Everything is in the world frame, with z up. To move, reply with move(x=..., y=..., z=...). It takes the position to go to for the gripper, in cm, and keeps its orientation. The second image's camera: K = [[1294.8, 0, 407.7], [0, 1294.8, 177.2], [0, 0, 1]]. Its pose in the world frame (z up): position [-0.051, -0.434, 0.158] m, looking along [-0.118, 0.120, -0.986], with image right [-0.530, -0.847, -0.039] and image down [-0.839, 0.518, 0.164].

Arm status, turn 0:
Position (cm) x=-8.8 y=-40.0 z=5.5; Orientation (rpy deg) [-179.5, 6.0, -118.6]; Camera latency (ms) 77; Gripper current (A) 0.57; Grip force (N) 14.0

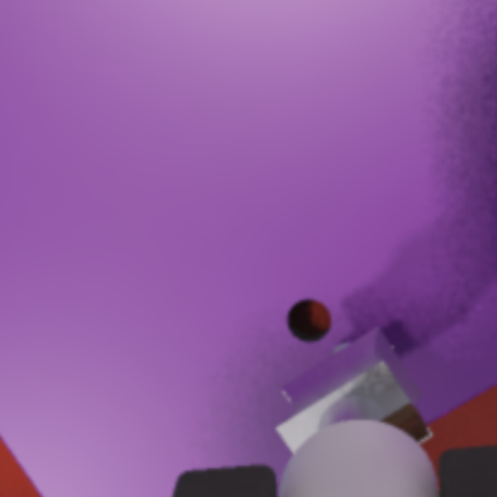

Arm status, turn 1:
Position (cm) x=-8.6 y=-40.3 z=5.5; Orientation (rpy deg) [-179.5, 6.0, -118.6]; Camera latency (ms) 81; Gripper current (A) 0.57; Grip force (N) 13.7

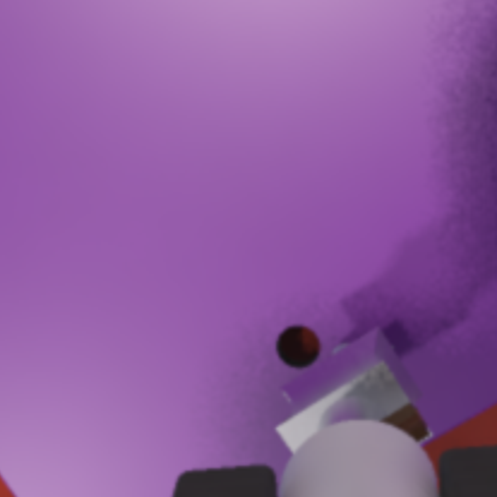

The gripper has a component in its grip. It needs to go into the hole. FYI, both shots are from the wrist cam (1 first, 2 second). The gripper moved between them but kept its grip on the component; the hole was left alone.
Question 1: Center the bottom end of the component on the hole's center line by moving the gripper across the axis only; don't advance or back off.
move(x=-8.1, y=-39.9, z=5.5)
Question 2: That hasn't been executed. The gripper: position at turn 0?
x=-8.8 y=-40.0 z=5.5
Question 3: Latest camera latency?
81 ms
